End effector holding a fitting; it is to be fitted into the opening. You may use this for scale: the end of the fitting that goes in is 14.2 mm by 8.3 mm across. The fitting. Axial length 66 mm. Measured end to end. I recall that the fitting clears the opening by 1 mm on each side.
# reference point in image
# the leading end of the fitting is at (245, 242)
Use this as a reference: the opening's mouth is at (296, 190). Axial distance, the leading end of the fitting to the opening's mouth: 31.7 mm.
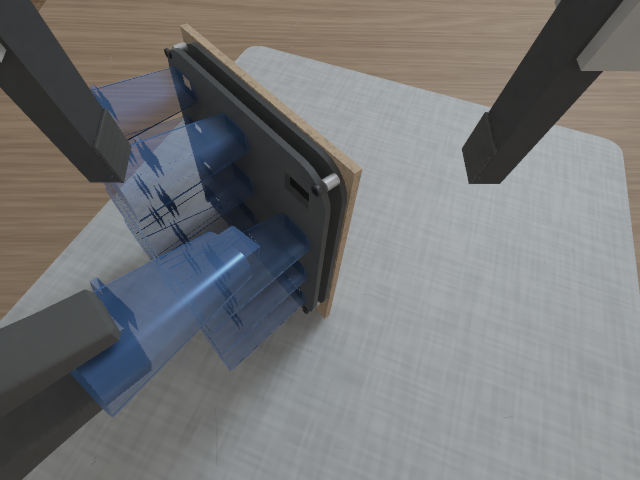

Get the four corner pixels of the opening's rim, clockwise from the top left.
(284, 170), (309, 194), (308, 209), (284, 187)
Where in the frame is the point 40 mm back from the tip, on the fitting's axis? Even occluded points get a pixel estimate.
(155, 308)
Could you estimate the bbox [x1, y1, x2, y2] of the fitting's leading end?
[232, 225, 260, 259]
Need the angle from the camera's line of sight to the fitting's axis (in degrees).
59 degrees
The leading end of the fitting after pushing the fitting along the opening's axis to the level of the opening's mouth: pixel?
(310, 202)
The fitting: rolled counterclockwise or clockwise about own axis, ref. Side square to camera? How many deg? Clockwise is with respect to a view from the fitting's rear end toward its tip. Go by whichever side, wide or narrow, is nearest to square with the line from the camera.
counterclockwise, 29 degrees
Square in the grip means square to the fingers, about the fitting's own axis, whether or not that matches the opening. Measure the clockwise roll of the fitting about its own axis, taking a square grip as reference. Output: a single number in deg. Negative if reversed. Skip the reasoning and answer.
1
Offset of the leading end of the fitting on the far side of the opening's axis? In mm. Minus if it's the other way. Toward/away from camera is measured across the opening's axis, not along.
-5.3
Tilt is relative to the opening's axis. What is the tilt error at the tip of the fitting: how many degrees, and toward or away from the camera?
16° away from the camera
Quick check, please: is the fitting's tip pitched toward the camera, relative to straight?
No
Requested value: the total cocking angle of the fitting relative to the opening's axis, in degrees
16 degrees
